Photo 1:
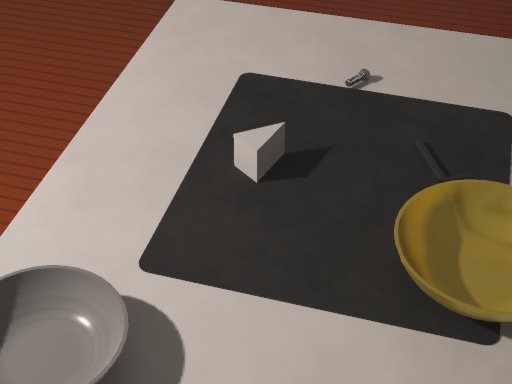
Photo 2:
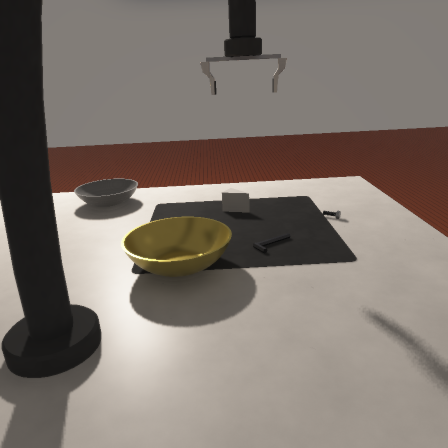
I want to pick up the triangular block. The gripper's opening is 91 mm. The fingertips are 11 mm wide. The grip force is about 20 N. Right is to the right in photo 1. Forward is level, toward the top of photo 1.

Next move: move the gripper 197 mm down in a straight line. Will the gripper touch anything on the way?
No
